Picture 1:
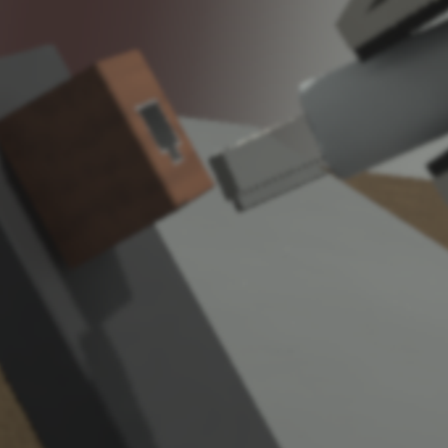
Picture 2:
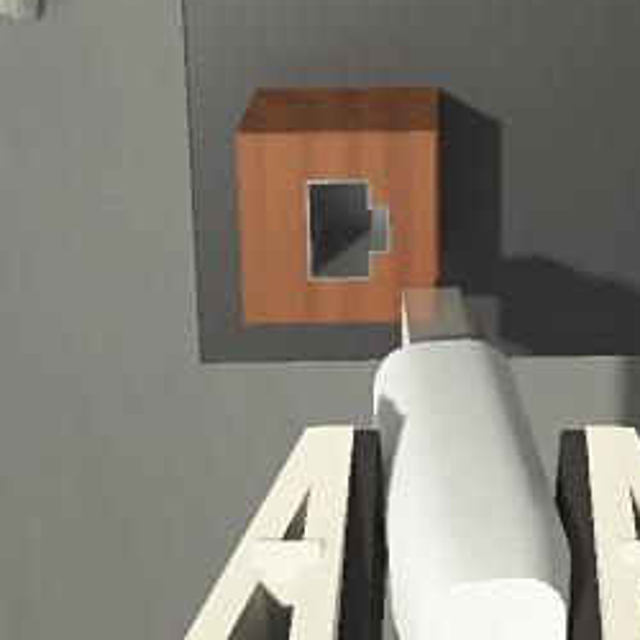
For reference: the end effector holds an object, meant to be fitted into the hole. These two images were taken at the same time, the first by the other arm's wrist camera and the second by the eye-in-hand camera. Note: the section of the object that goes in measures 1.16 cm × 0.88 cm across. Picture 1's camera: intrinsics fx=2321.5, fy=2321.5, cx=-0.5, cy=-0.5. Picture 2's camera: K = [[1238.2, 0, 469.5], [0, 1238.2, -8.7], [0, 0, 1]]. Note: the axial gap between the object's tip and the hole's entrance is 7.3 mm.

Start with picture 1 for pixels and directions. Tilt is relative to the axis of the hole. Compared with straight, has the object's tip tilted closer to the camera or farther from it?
Closer to the camera.

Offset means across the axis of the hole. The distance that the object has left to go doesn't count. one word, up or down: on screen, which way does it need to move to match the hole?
up

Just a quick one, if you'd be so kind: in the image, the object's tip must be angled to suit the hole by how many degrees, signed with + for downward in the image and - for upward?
+5°

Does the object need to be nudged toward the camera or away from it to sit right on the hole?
Away from it

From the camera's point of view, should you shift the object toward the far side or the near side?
The far side
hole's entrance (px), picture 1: [158, 126]
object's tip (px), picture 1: [224, 175]
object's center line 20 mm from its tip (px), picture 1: [353, 118]
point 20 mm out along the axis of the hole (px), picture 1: [276, 59]
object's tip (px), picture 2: [430, 334]
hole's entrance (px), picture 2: [339, 230]
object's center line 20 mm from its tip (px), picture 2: [448, 425]
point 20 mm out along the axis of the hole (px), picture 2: [325, 307]
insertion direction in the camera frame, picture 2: [-0.03, -0.21, 0.98]
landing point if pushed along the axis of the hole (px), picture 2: [430, 305]
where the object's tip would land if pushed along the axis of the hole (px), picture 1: [180, 200]

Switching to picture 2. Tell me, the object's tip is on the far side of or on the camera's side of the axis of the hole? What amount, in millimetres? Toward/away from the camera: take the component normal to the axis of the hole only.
8.9 mm to the far side

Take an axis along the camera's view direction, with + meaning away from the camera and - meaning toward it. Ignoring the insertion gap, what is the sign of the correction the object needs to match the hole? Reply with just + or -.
-
